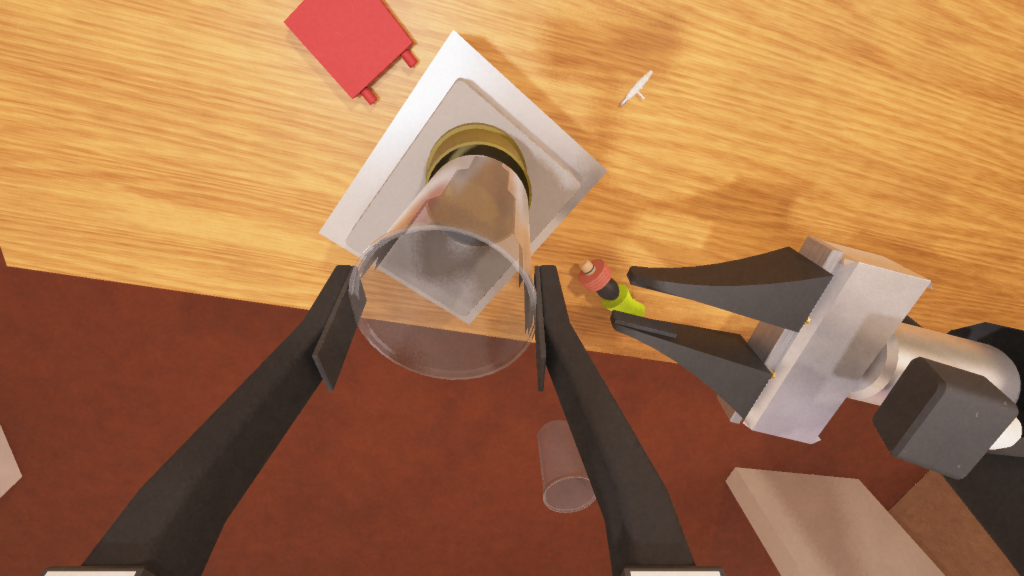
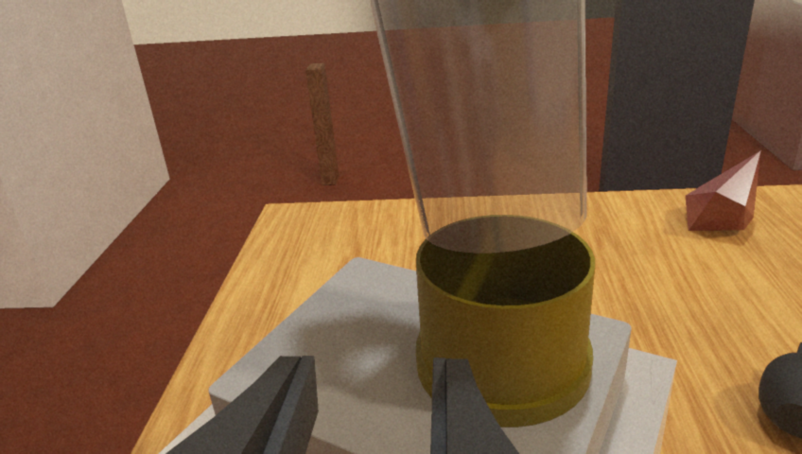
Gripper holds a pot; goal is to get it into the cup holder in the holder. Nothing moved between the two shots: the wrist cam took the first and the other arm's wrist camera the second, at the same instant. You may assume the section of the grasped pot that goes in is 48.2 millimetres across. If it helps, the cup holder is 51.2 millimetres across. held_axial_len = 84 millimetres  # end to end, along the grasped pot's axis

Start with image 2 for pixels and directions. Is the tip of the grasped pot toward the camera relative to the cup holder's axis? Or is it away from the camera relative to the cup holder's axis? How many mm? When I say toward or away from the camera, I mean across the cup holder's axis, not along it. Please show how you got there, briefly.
Image 2: tip at [502, 218], cup holder at [503, 255]
Image 1: tip at [477, 205], cup holder at [478, 196]
Let g be the gap along the axis, d the offset away from image 2's camera, and s the offset to the right in image 2
s ≈ -0.4 mm
In image 2 it looks 11.0 mm out along the axis: 0.85 g + 0.52 d = 11.0
In image 1 it looks -0.8 mm across the axis (right is positive): -0.93 d + 0.36 s = -0.8
Solving: g = 12.5 mm, d = 0.7 mm
Final answer: away, 0.7 mm

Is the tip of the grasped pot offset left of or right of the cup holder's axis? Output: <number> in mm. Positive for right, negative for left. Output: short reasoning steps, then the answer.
Tip at [502, 218], cup holder at [503, 255]
Gap along the axis ≈ 12.5 mm
Pushed straight in, it lands at [502, 254]
Its miss has a component of 1.2 px left
Scale that way ≈ 3.32 px/mm
Offset = 1.2 / 3.32 = 0.4 mm
Final answer: -0.4

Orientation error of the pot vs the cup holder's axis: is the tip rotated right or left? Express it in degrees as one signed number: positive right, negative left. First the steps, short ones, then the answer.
Tip at [502, 218]
50 mm back along its center line: [482, 46]
If it were straight, that would be at [504, 48]
The difference has a component of 22.8 px left
At about 3.83 px/mm, that's 22.8 / 3.83 = 6.0 mm
Its rear end leans asin(6.0 / 50) = 7° that way, so its tip points right
Final answer: +7

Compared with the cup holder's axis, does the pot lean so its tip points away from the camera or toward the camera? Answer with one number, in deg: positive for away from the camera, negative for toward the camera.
-7

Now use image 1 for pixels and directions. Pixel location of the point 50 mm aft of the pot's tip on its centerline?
[460, 257]

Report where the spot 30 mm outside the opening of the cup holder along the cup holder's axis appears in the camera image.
[480, 218]

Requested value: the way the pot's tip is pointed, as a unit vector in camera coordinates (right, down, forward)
[0.06, -0.55, 0.83]

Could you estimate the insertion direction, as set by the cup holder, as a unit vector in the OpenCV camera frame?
[-0.09, -0.49, 0.87]

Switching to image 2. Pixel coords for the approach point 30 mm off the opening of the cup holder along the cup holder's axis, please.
[504, 165]

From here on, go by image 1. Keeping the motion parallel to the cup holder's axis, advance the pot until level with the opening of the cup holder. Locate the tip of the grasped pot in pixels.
[477, 197]
